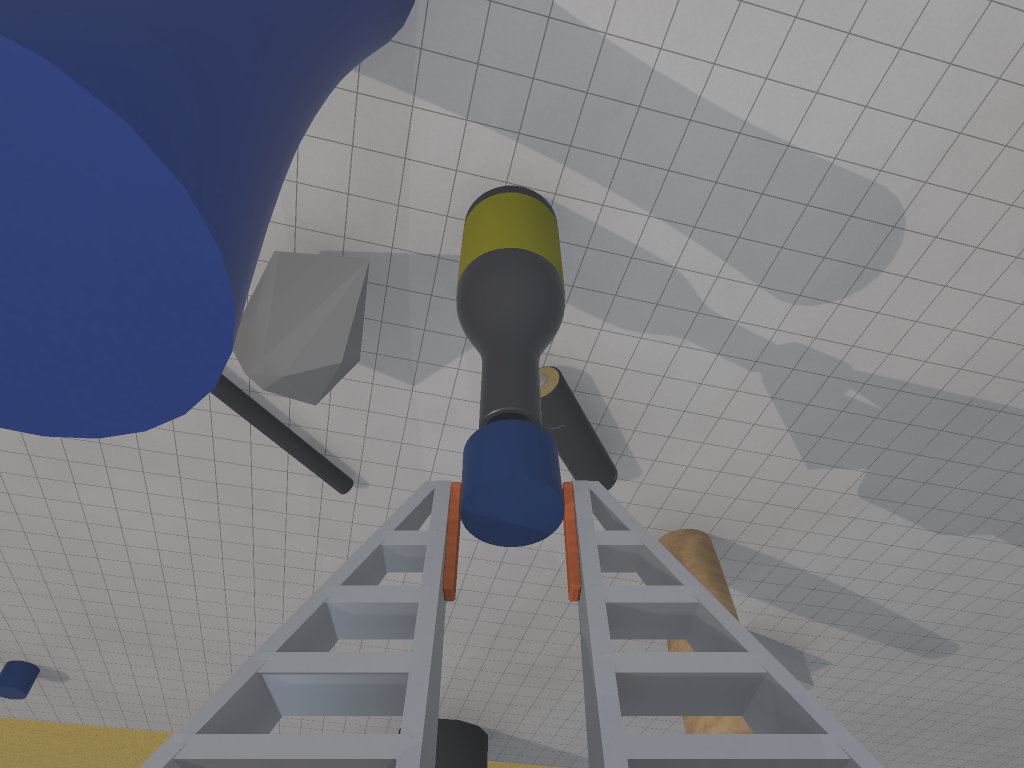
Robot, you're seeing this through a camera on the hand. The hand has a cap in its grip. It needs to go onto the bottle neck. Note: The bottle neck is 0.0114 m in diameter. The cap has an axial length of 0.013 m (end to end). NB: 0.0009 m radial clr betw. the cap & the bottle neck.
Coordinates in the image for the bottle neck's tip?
(510, 431)
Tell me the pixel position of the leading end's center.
(510, 454)
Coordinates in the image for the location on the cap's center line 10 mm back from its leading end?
(512, 498)
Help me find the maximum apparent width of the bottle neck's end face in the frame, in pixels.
63
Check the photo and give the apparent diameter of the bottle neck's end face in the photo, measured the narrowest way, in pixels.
44
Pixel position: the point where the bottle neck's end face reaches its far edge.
(510, 452)
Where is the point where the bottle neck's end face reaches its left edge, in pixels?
(478, 430)
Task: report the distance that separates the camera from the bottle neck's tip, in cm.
11.8 cm
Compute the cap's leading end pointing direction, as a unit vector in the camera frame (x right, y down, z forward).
[-0.03, -0.60, 0.80]
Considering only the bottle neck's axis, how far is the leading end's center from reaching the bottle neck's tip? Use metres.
0.0071 m
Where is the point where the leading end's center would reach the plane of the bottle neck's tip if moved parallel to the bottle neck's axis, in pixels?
(510, 424)
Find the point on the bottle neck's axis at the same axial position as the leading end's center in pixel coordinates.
(510, 460)
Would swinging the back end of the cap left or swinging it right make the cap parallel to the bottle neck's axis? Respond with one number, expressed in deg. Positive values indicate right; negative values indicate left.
-1.5
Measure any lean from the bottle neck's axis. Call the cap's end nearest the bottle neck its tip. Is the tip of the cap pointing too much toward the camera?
No
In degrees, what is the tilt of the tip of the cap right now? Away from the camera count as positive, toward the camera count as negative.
+5.1°
